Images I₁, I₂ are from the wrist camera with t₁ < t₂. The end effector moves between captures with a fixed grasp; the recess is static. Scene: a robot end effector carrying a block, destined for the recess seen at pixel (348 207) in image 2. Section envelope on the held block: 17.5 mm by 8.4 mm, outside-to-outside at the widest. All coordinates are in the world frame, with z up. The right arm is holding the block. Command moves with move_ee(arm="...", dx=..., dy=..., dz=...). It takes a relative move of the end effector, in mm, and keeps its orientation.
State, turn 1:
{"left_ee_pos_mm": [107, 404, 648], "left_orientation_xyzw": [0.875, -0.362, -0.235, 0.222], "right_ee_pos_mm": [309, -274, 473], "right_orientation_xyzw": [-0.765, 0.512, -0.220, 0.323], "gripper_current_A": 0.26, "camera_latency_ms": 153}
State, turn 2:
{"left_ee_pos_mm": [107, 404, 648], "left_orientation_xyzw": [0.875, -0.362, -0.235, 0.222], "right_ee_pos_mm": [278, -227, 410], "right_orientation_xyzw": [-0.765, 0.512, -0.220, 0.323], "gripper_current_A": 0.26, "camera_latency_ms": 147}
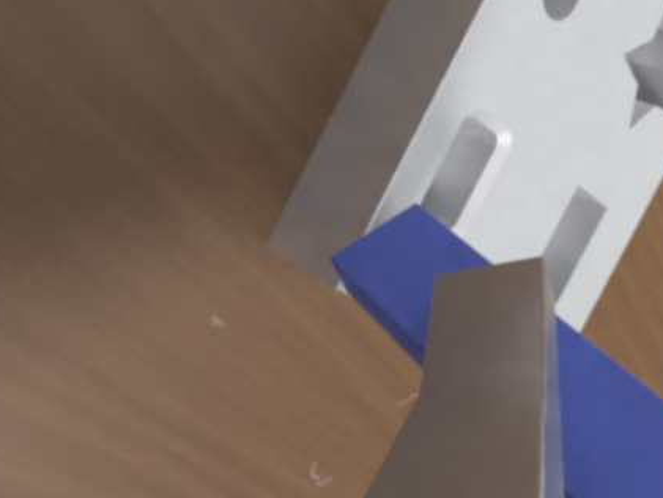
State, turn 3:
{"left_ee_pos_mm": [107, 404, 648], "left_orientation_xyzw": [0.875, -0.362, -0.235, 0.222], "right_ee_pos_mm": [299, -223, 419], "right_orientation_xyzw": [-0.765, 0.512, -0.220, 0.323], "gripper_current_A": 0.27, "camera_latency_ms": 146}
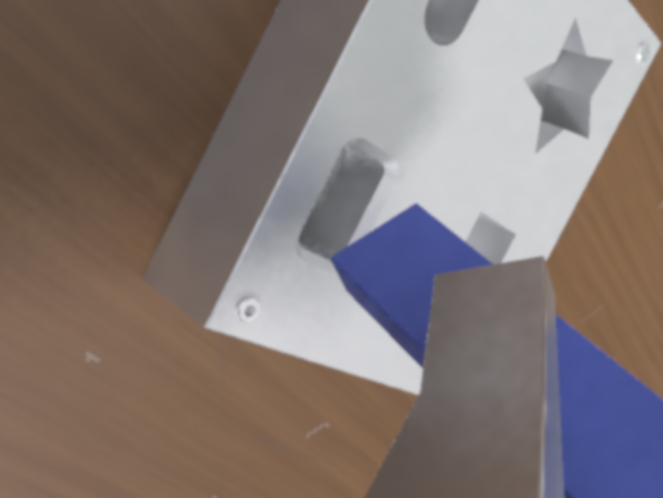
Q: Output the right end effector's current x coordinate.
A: 299 mm
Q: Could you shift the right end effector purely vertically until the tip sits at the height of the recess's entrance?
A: move_ee(arm="right", dx=0, dy=0, dz=-13)
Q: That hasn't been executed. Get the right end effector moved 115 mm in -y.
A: move_ee(arm="right", dx=0, dy=-115, dz=0)
